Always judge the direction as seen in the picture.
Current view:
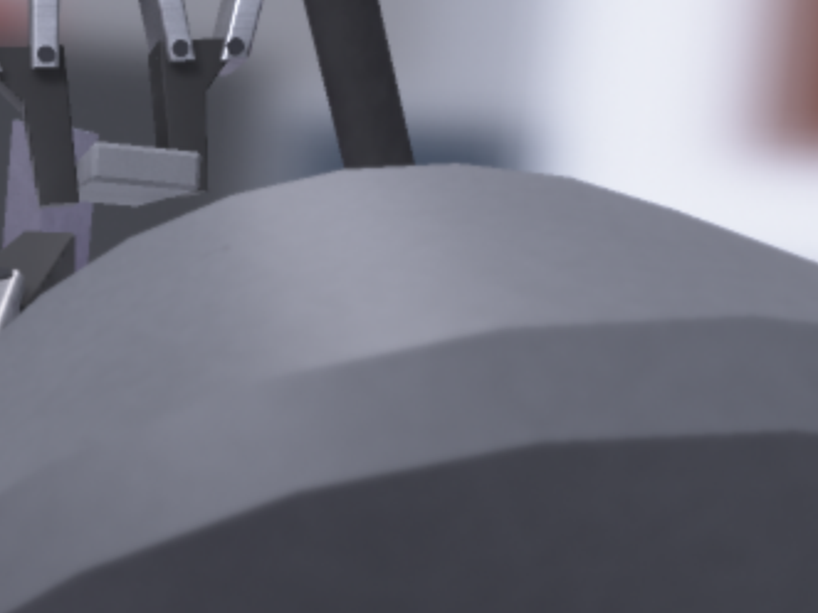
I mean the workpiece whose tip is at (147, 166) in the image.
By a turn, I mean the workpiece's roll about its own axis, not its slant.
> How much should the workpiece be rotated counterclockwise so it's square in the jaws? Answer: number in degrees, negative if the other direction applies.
10
